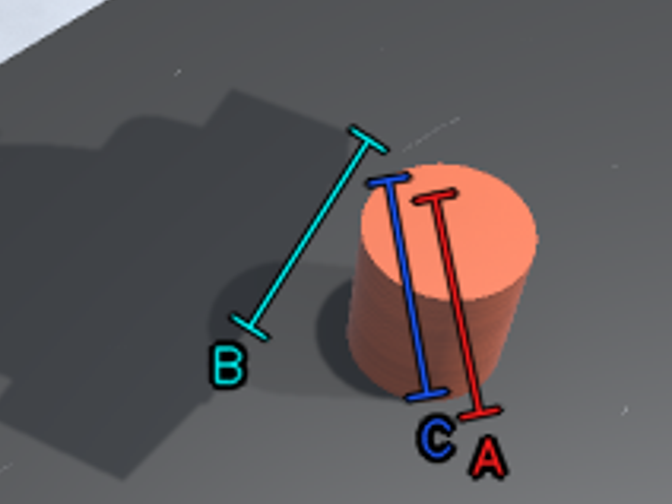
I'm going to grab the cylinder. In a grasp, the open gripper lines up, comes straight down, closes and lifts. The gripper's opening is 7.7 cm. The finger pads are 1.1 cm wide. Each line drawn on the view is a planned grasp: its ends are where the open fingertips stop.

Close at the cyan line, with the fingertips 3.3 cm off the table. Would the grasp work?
No.
